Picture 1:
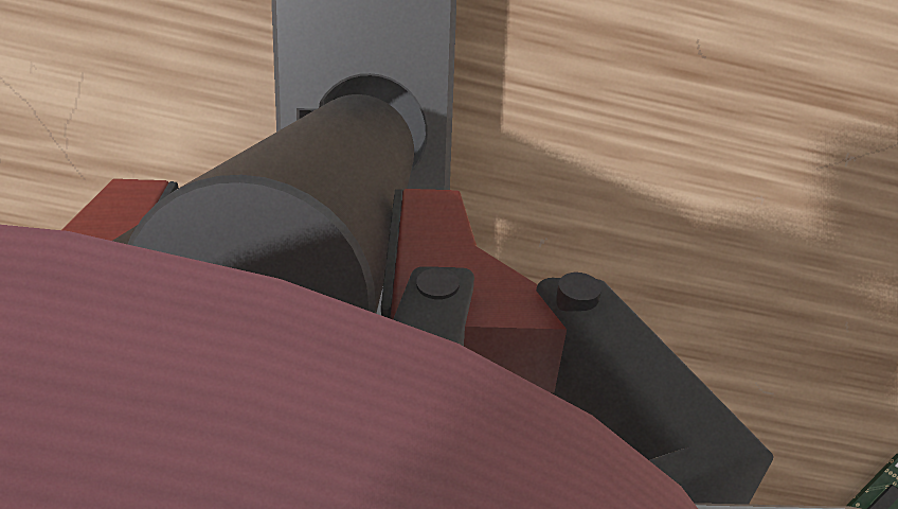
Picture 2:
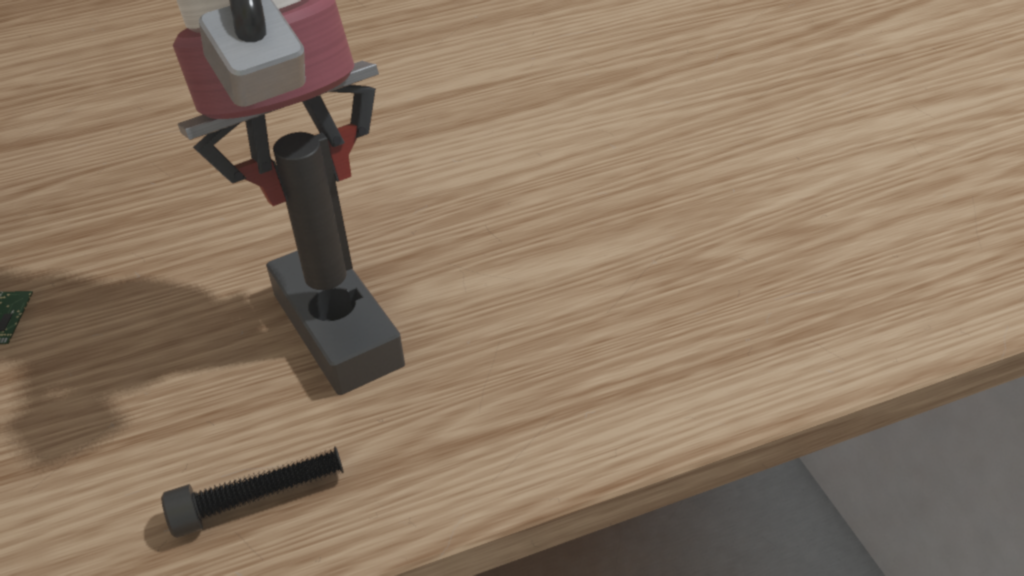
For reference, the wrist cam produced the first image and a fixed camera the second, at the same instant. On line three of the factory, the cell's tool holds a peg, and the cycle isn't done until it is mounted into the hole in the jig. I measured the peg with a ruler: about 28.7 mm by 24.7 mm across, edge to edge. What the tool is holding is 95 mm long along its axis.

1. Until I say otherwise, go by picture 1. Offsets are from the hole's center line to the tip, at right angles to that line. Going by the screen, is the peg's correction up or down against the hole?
The correction is up on the screen.
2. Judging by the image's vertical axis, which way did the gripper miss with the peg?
Down
